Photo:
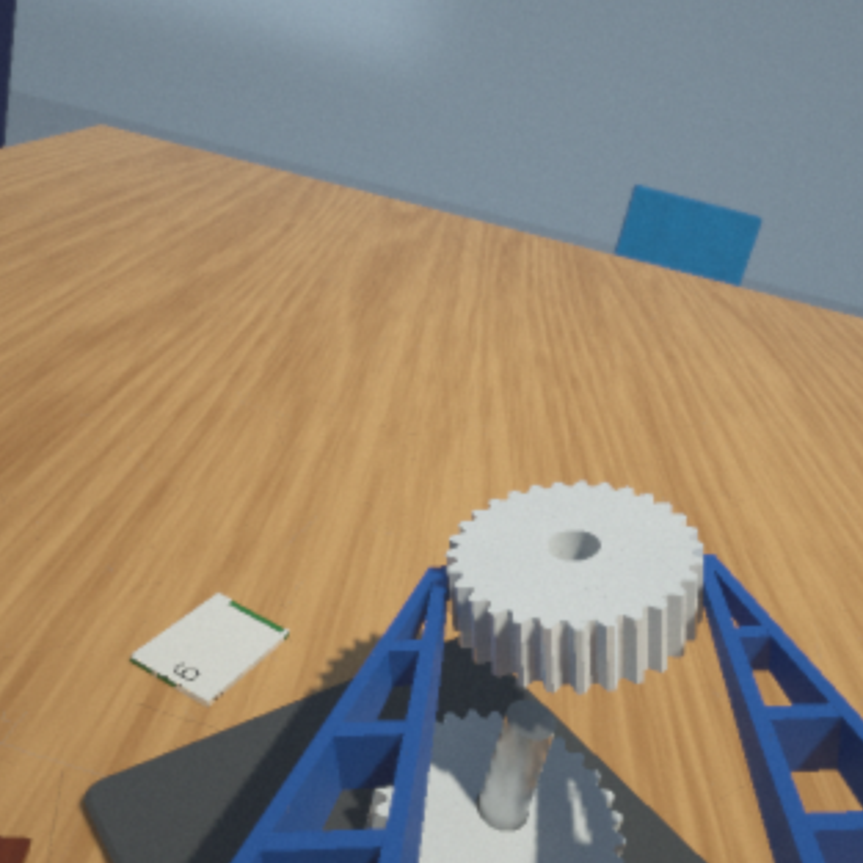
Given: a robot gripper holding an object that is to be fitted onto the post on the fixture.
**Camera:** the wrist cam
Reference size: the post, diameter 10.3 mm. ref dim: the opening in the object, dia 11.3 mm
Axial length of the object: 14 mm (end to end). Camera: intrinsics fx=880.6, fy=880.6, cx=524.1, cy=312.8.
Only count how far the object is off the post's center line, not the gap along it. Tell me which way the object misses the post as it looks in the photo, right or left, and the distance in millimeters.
Right, 1.2 millimeters
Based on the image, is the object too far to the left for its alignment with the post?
No
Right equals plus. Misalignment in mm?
1.2 mm
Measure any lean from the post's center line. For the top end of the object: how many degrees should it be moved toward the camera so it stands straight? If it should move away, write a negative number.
-5°
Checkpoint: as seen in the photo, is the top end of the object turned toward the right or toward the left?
left
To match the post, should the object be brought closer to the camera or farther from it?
Closer
